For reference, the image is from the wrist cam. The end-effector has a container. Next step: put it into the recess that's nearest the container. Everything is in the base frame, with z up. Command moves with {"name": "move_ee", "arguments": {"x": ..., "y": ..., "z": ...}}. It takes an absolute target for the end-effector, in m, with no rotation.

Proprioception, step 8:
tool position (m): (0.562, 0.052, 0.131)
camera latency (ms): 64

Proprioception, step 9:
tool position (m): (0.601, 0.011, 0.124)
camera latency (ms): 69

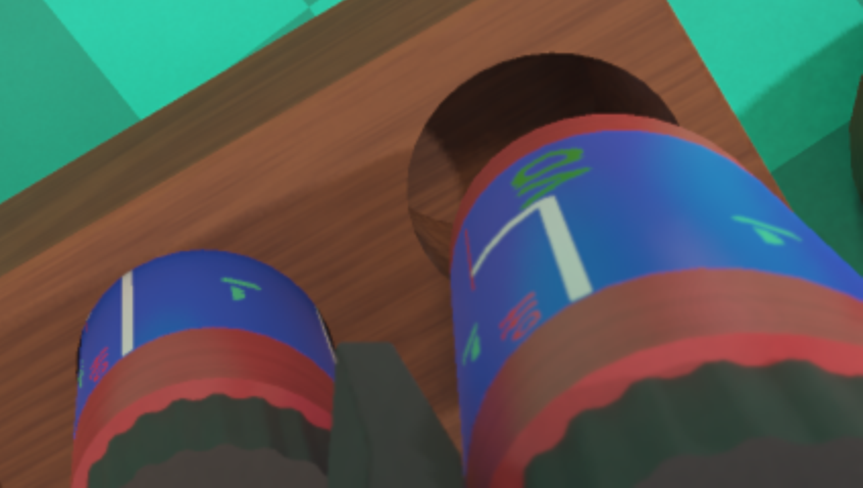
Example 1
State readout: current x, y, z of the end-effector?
(0.601, 0.011, 0.124)
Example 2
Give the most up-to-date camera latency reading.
69 ms
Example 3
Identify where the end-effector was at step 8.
(0.562, 0.052, 0.131)
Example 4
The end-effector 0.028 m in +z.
{"name": "move_ee", "arguments": {"x": 0.601, "y": 0.011, "z": 0.152}}
